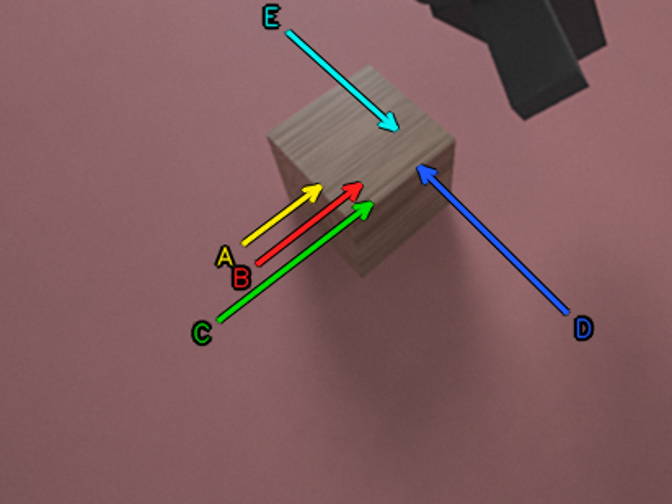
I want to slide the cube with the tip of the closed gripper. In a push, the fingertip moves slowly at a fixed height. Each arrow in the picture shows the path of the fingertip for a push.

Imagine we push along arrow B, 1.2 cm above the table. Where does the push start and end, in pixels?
From (258, 263) to (359, 185)

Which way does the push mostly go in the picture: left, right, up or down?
right

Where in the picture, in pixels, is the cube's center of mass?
(365, 171)

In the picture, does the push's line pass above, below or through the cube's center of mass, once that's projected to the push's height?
Through it

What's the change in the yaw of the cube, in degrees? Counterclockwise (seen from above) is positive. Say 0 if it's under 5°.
0
